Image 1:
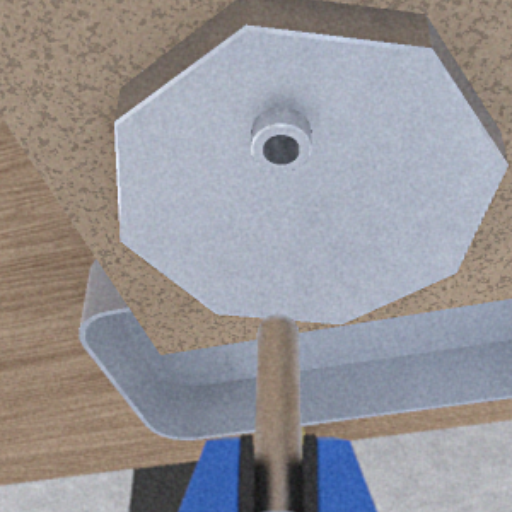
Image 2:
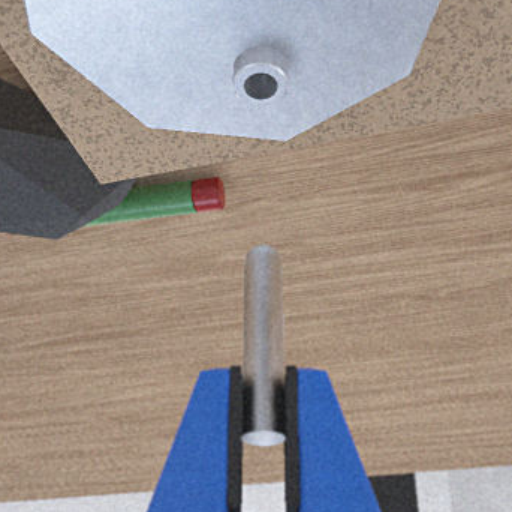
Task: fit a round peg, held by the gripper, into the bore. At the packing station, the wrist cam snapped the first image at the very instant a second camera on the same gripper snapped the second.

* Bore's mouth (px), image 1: (281, 150)
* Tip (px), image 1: (278, 318)
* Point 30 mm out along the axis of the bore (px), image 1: (281, 268)
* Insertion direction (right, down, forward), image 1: [0.00, -0.84, 0.55]
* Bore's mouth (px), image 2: (260, 86)
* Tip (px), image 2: (263, 248)
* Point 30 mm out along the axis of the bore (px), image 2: (260, 201)
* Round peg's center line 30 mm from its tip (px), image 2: (263, 405)
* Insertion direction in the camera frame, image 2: [0.00, -0.88, 0.48]
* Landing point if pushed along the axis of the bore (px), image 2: (263, 86)
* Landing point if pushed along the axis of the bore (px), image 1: (278, 150)
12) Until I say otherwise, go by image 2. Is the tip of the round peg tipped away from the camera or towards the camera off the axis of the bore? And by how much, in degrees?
0 deg
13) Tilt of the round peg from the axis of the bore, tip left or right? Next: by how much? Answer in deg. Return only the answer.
0 deg
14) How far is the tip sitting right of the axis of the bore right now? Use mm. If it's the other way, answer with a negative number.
0.6
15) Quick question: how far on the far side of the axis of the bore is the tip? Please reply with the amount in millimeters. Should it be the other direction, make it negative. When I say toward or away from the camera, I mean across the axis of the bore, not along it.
-0.1
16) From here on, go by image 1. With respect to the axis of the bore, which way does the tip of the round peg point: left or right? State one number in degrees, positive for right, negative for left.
0
